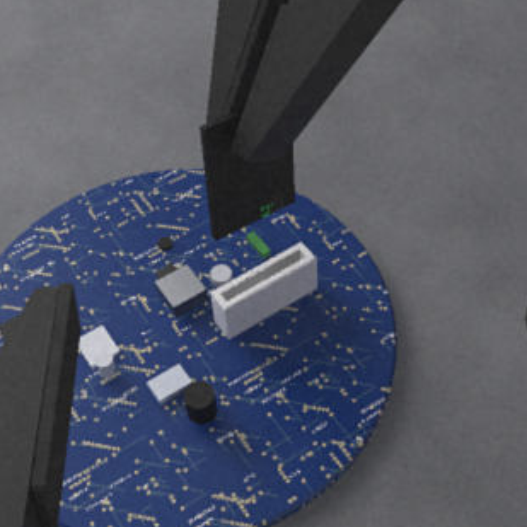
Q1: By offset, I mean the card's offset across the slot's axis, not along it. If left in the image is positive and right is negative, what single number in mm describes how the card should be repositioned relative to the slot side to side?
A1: -1 mm
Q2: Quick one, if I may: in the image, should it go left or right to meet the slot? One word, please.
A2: right
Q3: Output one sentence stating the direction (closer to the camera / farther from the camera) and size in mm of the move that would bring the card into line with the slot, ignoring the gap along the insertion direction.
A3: Move it 2 mm closer to the camera.
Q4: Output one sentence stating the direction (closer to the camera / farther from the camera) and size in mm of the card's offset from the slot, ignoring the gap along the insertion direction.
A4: The card is 2 mm farther from the camera.
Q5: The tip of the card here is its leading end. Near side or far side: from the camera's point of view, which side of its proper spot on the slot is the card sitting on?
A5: Far side
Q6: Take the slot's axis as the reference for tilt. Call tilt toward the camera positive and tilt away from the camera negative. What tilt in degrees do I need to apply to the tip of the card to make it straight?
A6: -12°
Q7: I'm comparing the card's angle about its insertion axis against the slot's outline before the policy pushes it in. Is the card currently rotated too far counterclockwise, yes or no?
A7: Yes.
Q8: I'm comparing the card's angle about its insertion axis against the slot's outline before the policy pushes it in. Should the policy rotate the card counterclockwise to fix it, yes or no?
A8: No.
